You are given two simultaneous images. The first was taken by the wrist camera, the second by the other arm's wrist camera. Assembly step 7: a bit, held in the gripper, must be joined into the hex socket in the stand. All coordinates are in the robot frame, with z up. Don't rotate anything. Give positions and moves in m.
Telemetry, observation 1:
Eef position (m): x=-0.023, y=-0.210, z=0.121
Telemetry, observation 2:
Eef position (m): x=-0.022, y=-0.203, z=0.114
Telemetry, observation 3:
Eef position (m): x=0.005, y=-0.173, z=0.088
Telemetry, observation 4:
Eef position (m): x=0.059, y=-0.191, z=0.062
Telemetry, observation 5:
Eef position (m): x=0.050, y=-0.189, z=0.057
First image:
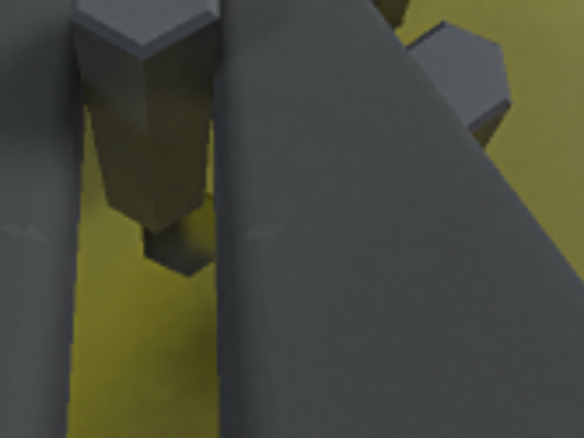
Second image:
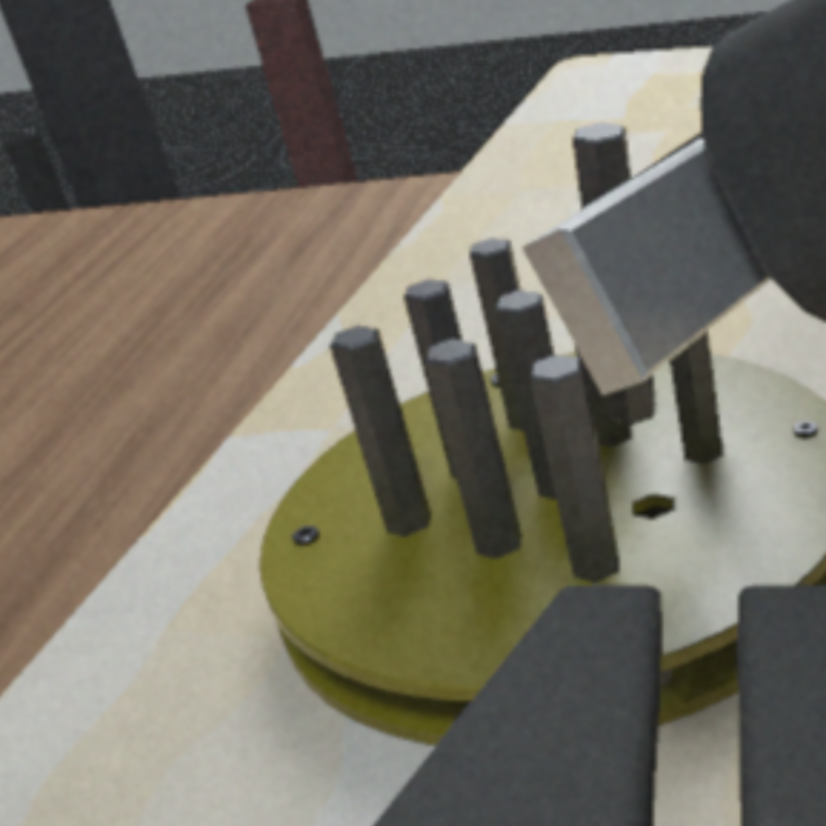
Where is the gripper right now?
x=0.050, y=-0.189, z=0.057

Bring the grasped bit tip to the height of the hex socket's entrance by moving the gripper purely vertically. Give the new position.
x=0.050, y=-0.189, z=0.039

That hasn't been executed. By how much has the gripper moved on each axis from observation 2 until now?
x=0.072, y=0.014, z=-0.057

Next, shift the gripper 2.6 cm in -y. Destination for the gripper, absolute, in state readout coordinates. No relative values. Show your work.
Now at x=0.050, y=-0.189, z=0.057
Move by x=0.000, y=-0.026, z=0.000
x: 0.050 + 0.000 = 0.050
y: -0.189 - 0.026 = -0.215
z: 0.057 + 0.000 = 0.057
=> x=0.050, y=-0.215, z=0.057
